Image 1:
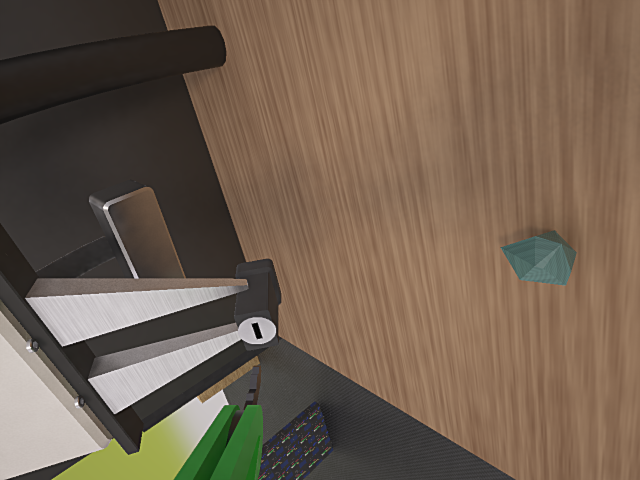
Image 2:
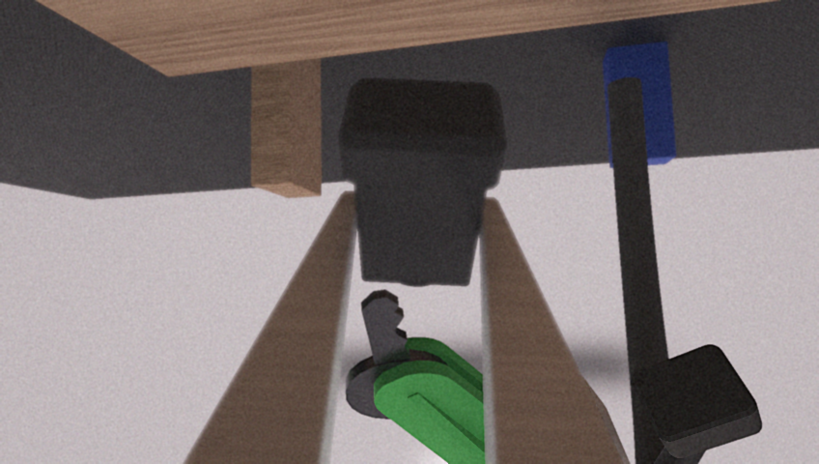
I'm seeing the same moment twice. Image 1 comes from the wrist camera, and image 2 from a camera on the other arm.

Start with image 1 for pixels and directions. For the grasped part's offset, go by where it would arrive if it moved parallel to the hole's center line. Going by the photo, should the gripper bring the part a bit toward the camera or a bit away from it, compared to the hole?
A bit toward the camera, 7.3 mm.

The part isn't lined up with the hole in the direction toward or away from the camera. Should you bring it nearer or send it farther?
Nearer

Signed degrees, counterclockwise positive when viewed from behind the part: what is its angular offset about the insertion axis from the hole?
-9

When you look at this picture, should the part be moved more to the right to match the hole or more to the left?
left

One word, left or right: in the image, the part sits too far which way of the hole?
right

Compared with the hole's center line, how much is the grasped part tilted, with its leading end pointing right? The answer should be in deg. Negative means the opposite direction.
7

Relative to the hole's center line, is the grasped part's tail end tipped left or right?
left

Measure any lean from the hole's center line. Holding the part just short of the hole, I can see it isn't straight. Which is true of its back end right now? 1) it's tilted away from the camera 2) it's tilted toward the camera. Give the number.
2

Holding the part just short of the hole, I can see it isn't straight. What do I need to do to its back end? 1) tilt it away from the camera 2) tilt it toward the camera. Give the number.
1
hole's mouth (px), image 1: [257, 331]
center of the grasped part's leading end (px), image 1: [257, 368]
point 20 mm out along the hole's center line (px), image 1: [255, 373]
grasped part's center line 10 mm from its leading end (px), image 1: [253, 389]
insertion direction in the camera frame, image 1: [-0.10, -0.53, 0.84]
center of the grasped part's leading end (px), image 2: [379, 294]
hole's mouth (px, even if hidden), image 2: [416, 255]
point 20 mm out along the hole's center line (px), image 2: [413, 313]
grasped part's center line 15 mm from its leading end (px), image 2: [388, 337]
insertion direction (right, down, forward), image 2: [0.02, -0.67, -0.74]
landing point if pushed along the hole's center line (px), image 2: [378, 257]
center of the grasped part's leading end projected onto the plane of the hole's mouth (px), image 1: [258, 344]
